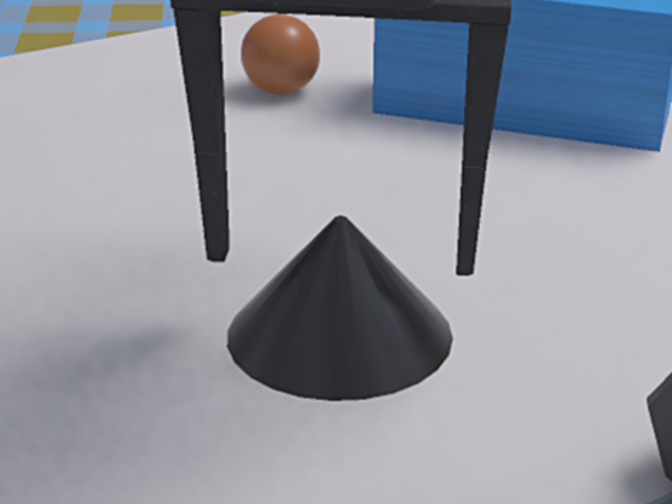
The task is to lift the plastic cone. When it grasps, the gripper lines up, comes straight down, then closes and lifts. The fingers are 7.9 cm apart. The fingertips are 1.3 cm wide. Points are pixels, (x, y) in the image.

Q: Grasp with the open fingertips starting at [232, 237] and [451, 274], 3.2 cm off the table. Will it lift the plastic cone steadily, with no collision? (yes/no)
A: no
